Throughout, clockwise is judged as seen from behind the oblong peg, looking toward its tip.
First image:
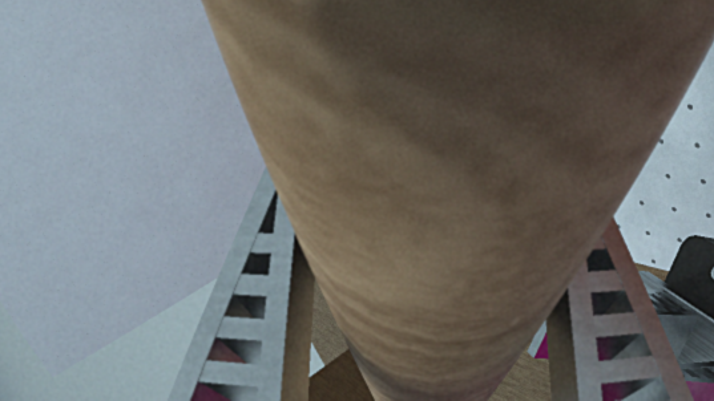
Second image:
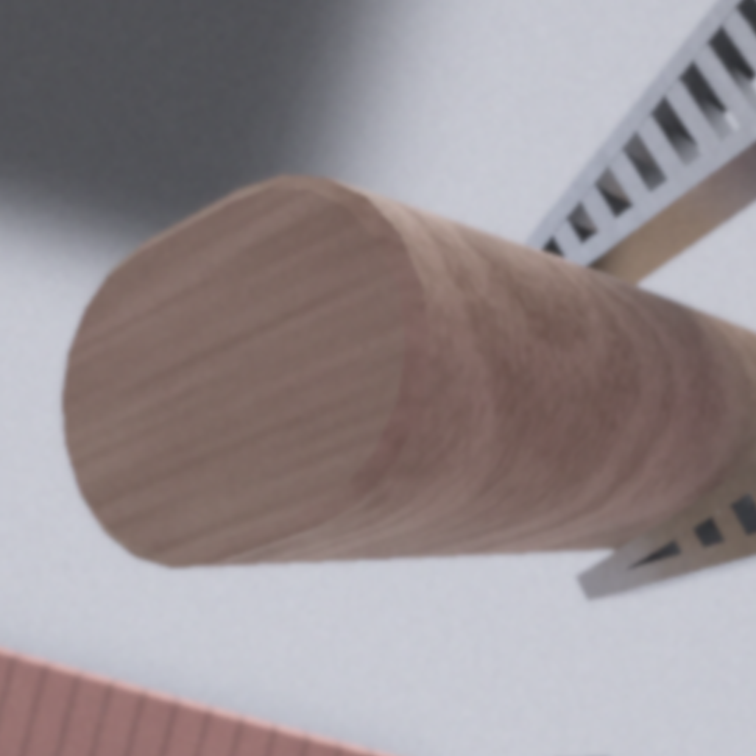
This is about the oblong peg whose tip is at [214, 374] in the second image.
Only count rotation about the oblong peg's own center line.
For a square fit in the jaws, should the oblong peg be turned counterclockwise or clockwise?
Clockwise
